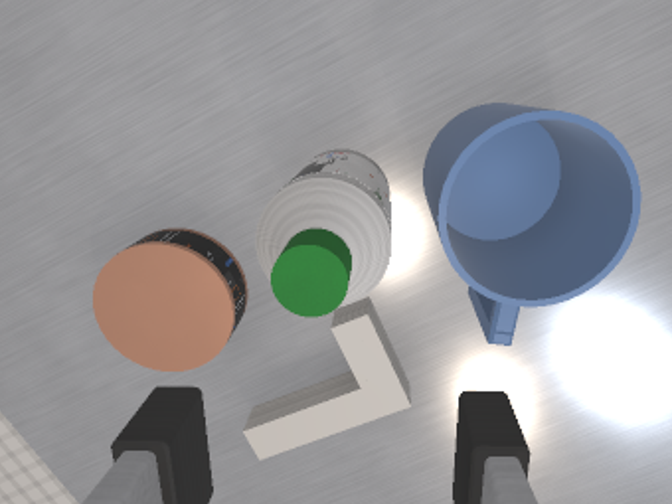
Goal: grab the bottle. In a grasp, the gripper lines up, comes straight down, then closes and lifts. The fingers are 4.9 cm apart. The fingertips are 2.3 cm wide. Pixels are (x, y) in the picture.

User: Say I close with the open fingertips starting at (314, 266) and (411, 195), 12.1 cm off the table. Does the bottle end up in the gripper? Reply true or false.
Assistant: false
